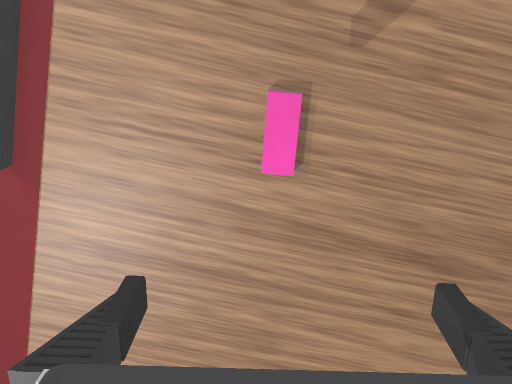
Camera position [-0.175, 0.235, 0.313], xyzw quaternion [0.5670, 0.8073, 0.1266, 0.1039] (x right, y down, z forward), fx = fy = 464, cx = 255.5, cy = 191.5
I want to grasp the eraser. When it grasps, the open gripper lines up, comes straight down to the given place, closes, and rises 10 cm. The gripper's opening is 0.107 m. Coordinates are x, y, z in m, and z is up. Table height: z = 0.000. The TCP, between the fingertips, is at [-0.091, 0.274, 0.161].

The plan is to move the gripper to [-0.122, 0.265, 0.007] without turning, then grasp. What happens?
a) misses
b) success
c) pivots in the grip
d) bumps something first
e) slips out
b

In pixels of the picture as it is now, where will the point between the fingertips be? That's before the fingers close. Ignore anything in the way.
[282, 129]

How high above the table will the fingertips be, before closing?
0.007 m
